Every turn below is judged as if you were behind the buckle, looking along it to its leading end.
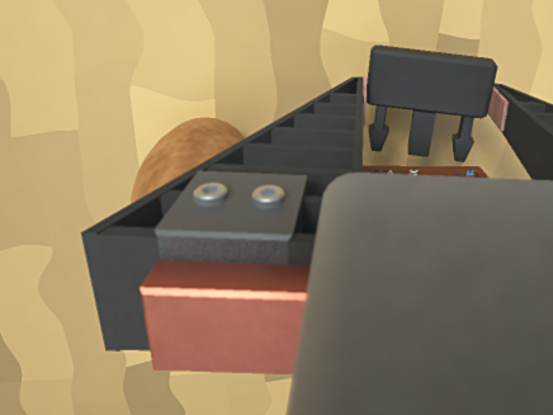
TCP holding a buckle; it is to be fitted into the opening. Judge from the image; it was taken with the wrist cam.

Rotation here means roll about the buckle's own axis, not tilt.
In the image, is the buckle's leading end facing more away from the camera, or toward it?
Away
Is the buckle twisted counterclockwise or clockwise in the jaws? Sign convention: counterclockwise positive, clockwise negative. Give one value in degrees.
-4
